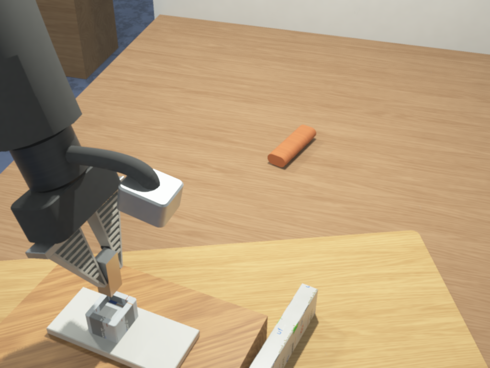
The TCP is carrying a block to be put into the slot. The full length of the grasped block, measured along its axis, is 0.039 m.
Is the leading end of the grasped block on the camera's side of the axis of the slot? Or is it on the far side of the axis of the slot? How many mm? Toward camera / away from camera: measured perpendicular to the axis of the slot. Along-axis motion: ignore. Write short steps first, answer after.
Tip at (110, 288), slot at (110, 306)
Gap along the axis ≈ 24.0 mm
Pushed straight in, it lands at (113, 307)
Its miss has a component of 1.8 px towards the camera
Scale that way ≈ 0.85 px/mm
Offset = 1.8 / 0.85 = 2.1 mm
Answer: 2.1 mm to the camera's side
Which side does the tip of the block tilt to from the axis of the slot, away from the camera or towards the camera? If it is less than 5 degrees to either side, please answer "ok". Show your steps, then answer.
Tip at (110, 288)
30 mm back along its center line: (106, 263)
If it were straight, that would be at (106, 263)
The difference has a component of 0.0 px towards the camera
At about 0.84 px/mm, that's 0.0 / 0.84 = 0.0 mm
Its upper end leans asin(0.0 / 30) = 0° that way
Answer: ok
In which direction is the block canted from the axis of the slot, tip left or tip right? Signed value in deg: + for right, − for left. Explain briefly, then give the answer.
Tip at (110, 288)
30 mm back along its center line: (106, 263)
If it were straight, that would be at (106, 263)
The difference has a component of 0.0 px right
At about 1.25 px/mm, that's 0.0 / 1.25 = 0.0 mm
Its upper end leans asin(0.0 / 30) = 0° that way
Answer: 0
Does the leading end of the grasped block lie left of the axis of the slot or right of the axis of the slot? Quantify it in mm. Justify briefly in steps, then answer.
Tip at (110, 288), slot at (110, 306)
Gap along the axis ≈ 24.0 mm
Pushed straight in, it lands at (113, 307)
Its miss has a component of 2.6 px right
Scale that way ≈ 1.17 px/mm
Offset = 2.6 / 1.17 = 2.2 mm
Answer: 2.2 mm right
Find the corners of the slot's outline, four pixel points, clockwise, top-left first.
(108, 293), (128, 300), (113, 320), (92, 312)
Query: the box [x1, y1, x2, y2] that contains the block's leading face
[99, 280, 121, 297]
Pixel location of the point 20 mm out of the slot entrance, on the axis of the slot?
(108, 290)
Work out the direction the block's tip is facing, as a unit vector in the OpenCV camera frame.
[-0.01, 0.80, 0.61]
